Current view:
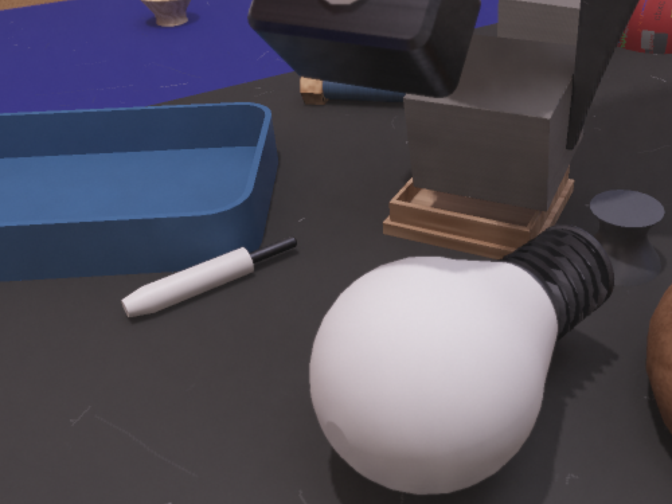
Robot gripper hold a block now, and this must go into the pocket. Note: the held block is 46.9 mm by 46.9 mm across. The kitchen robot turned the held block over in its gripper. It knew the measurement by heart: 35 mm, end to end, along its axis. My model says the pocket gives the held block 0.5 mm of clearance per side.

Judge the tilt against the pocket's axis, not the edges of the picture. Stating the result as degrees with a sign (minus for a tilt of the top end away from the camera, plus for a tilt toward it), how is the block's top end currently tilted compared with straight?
+7.0°
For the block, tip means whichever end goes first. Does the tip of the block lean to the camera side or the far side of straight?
It leans to the far side, by 7.0°.
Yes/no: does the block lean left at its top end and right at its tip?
yes
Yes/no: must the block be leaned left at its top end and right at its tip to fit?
no
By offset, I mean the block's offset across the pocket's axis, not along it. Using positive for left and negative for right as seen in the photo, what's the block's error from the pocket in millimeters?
-6 mm
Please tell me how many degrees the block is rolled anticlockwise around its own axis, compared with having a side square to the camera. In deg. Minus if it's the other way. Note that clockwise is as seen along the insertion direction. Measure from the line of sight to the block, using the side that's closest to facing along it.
-19.5
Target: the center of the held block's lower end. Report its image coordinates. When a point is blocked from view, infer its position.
(501, 160)
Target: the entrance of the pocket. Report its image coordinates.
(483, 181)
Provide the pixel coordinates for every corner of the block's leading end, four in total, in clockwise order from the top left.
(462, 117), (583, 135), (547, 212), (413, 187)
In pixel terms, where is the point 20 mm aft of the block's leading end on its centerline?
(500, 111)
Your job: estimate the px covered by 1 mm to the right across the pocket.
2.7
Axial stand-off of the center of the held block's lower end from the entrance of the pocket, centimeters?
1.0 cm
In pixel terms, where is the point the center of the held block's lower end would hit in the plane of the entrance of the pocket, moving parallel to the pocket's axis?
(500, 186)
